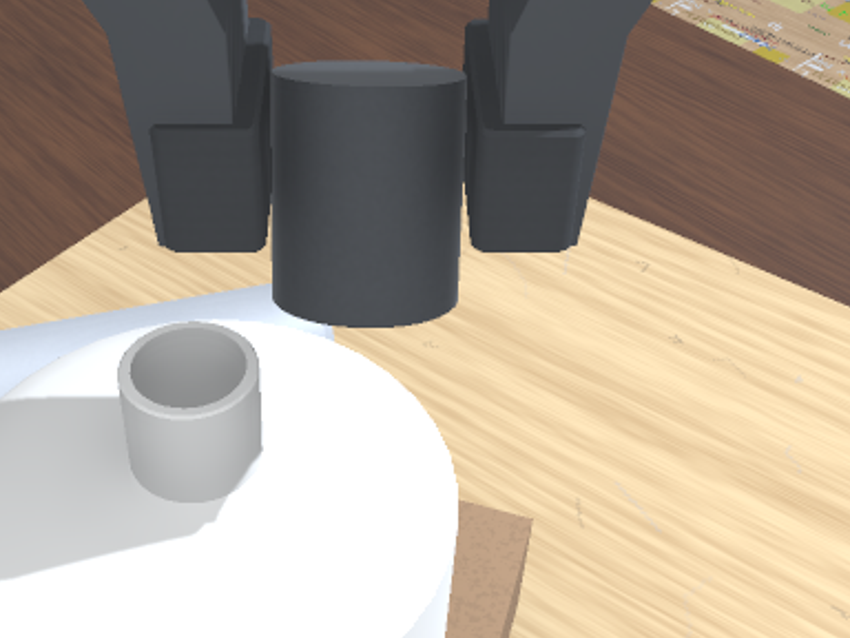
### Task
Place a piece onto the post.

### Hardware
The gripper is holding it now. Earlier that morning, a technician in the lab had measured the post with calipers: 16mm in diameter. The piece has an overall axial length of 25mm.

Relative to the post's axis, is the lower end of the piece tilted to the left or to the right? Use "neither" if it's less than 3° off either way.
neither
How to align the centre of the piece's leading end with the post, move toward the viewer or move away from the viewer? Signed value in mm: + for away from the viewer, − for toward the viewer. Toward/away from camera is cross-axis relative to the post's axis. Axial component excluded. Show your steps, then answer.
Lower end at (365, 298), post at (188, 366)
Gap along the axis ≈ 6.9 mm
Pushed straight on, it lands at (363, 343)
Its miss has a component of 17.4 px away from the viewer
Scale that way ≈ 5.98 px/mm
Offset = 17.4 / 5.98 = 2.9 mm
Answer: -2.9
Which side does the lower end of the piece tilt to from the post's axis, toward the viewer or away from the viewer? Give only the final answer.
toward
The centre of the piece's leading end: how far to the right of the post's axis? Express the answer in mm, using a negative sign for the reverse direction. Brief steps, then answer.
Lower end at (365, 298), post at (188, 366)
Gap along the axis ≈ 6.9 mm
Pushed straight on, it lands at (363, 343)
Its miss has a component of 175.3 px to the right
Scale that way ≈ 8.73 px/mm
Offset = 175.3 / 8.73 = 20.1 mm
Answer: +20.1
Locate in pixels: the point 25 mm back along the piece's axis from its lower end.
(369, 76)
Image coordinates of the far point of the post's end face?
(191, 319)
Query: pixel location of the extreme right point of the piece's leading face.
(456, 298)
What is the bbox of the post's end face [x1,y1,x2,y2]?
[117, 319, 259, 417]
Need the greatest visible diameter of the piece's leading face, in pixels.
185 px
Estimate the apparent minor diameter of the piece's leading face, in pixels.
57 px
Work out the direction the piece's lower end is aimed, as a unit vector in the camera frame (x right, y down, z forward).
[-0.03, 0.95, 0.30]
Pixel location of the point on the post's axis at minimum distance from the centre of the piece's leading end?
(184, 321)
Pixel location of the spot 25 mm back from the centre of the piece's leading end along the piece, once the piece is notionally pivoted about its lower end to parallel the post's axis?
(371, 108)
